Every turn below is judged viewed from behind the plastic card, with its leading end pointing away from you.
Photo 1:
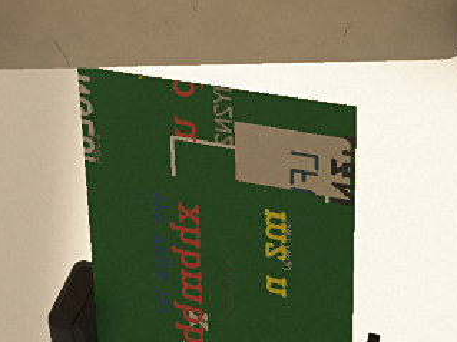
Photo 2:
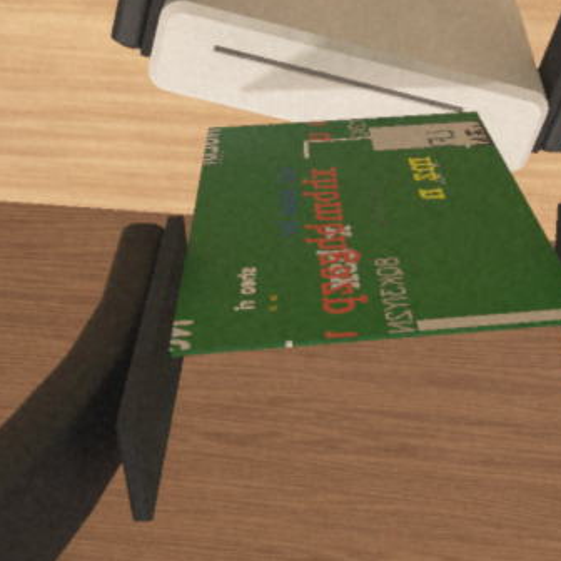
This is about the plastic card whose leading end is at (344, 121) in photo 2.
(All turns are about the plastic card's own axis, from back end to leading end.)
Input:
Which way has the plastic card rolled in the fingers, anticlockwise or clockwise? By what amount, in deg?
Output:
0°
